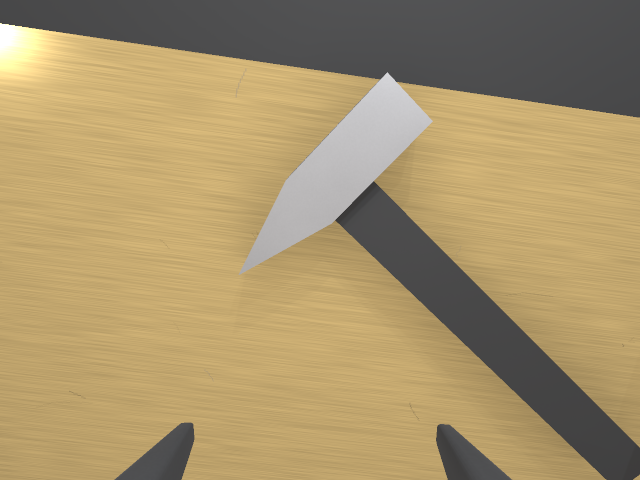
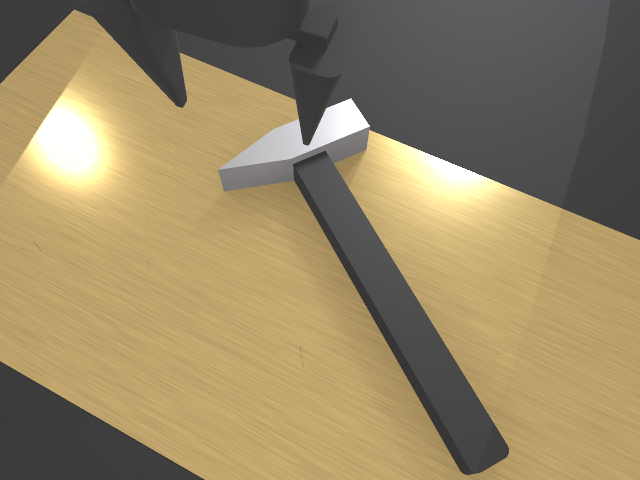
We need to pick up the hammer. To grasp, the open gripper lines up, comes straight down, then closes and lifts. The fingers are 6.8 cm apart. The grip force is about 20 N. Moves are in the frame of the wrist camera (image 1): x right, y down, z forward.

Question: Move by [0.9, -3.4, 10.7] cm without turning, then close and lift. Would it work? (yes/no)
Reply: no

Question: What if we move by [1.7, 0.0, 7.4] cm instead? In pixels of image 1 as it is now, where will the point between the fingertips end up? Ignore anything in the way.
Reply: [353, 357]

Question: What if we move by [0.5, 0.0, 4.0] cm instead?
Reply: [330, 382]
